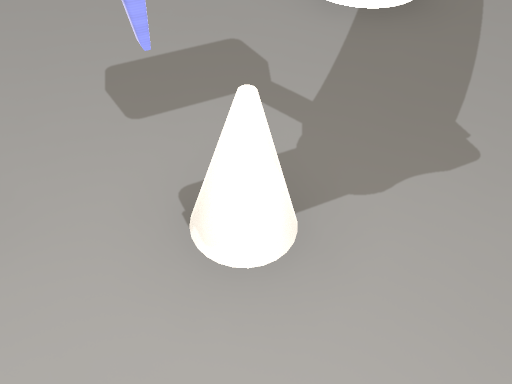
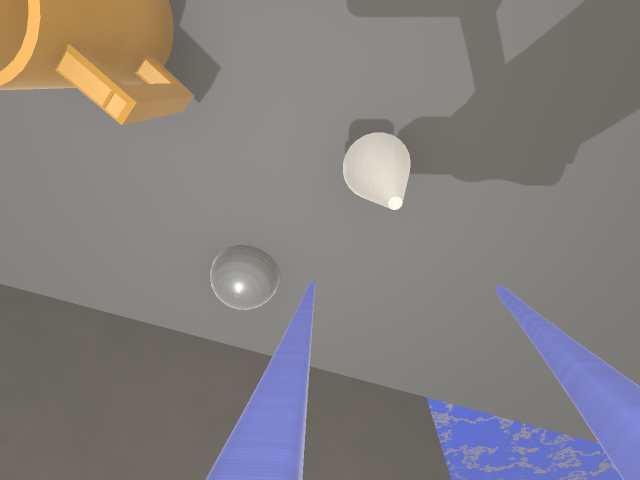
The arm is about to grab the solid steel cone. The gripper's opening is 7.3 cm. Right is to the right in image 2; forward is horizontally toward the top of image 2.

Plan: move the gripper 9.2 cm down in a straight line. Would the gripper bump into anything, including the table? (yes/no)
no
